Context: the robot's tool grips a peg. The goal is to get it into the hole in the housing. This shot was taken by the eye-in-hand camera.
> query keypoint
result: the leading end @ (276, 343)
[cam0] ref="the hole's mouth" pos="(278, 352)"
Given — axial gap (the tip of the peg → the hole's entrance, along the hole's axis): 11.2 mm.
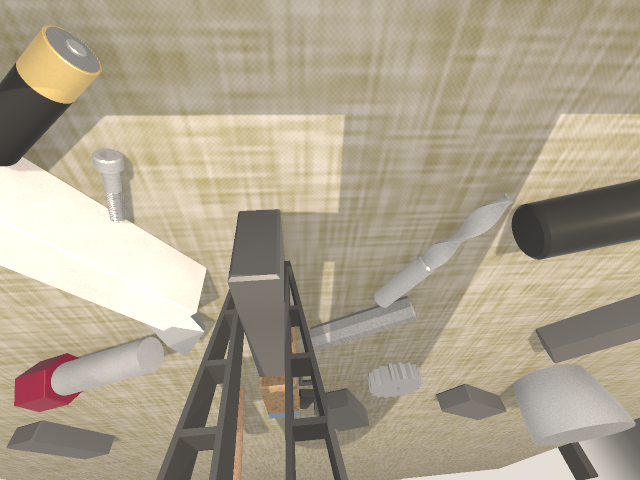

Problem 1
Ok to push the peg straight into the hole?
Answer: Yes. It's lined up and straight, so push it straight in.

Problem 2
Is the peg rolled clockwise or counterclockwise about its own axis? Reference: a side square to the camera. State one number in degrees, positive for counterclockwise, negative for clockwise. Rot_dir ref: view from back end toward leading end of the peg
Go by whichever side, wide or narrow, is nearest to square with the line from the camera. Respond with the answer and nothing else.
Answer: -11
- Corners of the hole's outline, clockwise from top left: (264, 324), (292, 322), (294, 383), (261, 386)
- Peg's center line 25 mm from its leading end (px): (272, 322)
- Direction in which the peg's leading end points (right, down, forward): [0.00, 0.72, 0.70]
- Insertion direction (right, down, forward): [0.00, 0.72, 0.70]
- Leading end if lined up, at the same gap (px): (276, 343)
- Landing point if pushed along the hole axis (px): (278, 351)
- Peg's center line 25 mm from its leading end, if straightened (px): (272, 322)
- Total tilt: 0°
